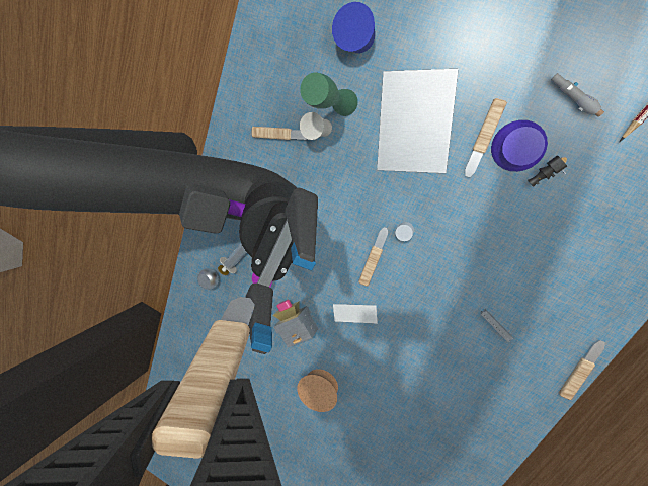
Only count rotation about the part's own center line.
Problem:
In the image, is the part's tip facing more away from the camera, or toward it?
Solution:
away

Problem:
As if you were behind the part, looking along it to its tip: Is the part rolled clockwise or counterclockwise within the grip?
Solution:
clockwise
